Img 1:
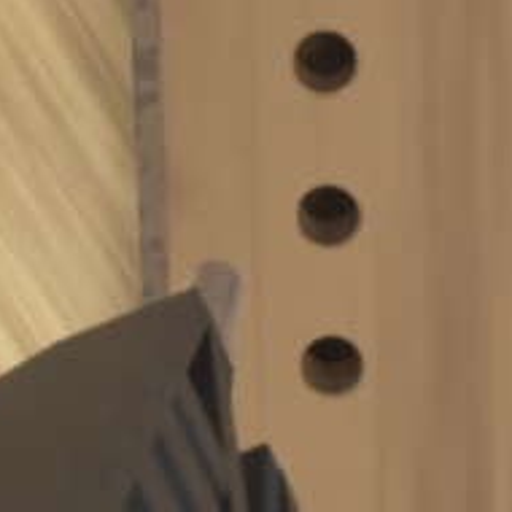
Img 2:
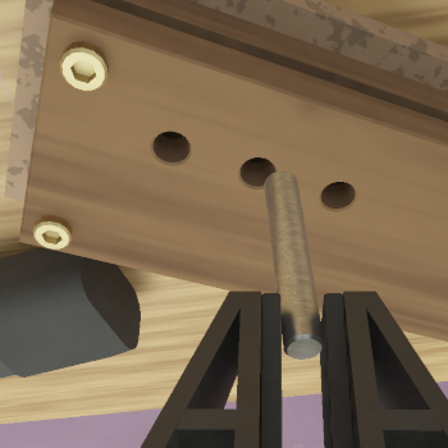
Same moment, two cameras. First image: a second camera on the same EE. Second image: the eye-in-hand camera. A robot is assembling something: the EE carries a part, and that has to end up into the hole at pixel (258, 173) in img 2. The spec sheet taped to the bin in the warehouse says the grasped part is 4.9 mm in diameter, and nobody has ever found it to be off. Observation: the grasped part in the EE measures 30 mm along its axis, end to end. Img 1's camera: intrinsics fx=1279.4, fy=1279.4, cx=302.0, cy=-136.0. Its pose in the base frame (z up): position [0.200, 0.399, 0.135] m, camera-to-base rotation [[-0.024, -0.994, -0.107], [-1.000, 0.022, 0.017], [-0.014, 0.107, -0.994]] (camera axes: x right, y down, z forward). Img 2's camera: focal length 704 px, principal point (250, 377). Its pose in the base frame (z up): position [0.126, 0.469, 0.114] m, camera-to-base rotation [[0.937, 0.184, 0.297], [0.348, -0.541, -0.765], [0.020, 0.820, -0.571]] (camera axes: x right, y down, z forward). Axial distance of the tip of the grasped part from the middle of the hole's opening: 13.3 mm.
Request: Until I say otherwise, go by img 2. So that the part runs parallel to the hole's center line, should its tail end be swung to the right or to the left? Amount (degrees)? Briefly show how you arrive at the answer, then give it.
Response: Tip at (280, 183)
20 mm back along its center line: (295, 288)
If it were straight, that would be at (287, 288)
The difference has a component of 8.0 px to the right
At about 7.94 px/mm, that's 8.0 / 7.94 = 1.0 mm
Its tail end leans asin(1.0 / 20) = 3° that way, so its tip points to the left
So: Left, 3 deg
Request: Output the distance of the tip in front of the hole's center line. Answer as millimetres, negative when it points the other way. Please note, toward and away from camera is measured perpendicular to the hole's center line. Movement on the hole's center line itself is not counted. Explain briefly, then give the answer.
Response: Img 2: tip at (280, 183), hole at (258, 173)
Img 1: tip at (213, 287), hole at (327, 217)
Let g be the gap along the axis, d the offset away from img 2's camera, and s the offset to the right in img 2
s ≈ 3.4 mm
In img 2 it looks 1.5 mm out along the axis: 0.63 g + 0.78 d - 0.02 s = 1.5
In img 1 it looks -9.5 mm across the axis (right is positive): 0.91 d - 0.41 s = -9.5
Solving: g = 13.5 mm, d = -8.9 mm
So: 8.9
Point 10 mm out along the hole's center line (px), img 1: (328, 262)
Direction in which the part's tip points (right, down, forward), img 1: [0.03, -0.06, 1.00]
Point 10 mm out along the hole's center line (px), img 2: (259, 215)
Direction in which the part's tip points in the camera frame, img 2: [-0.07, -0.82, 0.57]
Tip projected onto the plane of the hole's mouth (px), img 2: (276, 125)
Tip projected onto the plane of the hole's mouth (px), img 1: (225, 224)
